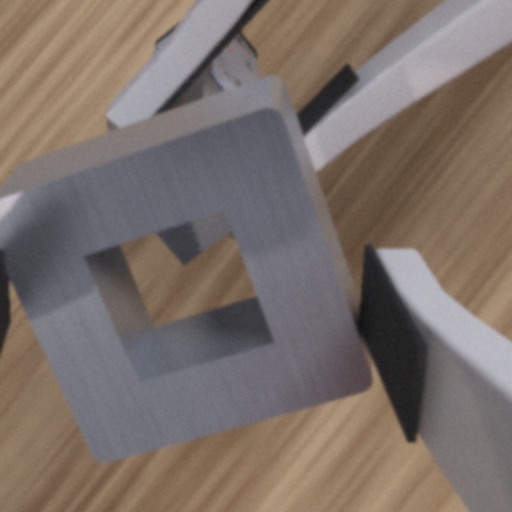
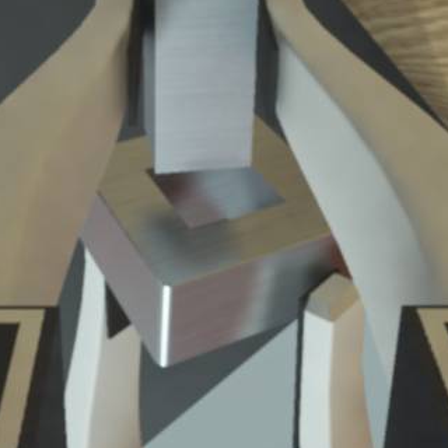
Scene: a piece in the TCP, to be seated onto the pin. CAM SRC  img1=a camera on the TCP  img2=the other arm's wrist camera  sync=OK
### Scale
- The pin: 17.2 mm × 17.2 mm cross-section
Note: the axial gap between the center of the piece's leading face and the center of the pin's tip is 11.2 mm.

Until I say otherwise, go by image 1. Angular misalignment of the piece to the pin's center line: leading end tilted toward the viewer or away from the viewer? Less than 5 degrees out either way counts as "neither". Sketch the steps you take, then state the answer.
If it were straight, the piece would be seen about 20° from end-on
It's seen about 22° from end-on
Its tail end leans 22 - 20 = 2° away from the viewer, so its leading end points toward the viewer
Answer: neither
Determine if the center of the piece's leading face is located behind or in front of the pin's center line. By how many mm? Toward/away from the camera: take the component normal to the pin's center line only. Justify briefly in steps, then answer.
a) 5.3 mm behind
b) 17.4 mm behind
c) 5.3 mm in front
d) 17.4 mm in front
Image 1: leading end at x=192, y=250, pin at x=192, y=195
Image 2: leading end at x=213, y=185, pin at x=195, y=145
Let g be the gap along the axis, d the offset away from image 1's camera, and s the offset to the right in image 1
s ≈ 0.8 mm
In image 1 it looks 8.3 mm out along the axis: 0.29 g + 0.96 d - 0.01 s = 8.3
In image 2 it looks 7.7 mm out along the axis: 0.86 g - 0.41 d + 0.3 s = 7.7
Solving: g = 11.2 mm, d = 5.3 mm
Answer: a
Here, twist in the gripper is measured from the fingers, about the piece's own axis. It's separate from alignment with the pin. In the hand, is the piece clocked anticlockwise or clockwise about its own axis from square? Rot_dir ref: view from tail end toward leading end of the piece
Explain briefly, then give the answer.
Across its leading end, its midline runs from x=65, y=290 to x=327, y=207
Square in the fingers, that would run from x=53, y=242 to x=334, y=257
So it's rolled about 22° anticlockwise
Answer: anticlockwise
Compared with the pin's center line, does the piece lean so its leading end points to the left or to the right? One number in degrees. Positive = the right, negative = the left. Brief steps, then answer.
Leading end at x=192, y=250
10 mm back along its center line: x=186, y=275
If it were straight, that would be at x=190, y=273
The difference has a component of 4.2 px to the left
At about 6.94 px/mm, that's 4.2 / 6.94 = 0.6 mm
Its tail end leans asin(0.6 / 10) = 3° that way, so its leading end points to the right
Answer: 3
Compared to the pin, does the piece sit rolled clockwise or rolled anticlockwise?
clockwise
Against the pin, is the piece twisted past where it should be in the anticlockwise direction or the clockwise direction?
clockwise
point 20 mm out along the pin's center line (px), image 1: x=187, y=236
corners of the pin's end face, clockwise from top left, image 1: x=116, y=186, x=200, y=120, x=267, y=203, x=183, y=266
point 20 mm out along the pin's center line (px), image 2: x=193, y=233
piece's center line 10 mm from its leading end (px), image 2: x=210, y=225
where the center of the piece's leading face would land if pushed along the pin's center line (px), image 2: x=215, y=135
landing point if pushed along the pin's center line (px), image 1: x=194, y=226
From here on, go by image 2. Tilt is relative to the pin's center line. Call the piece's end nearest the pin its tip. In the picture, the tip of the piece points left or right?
right
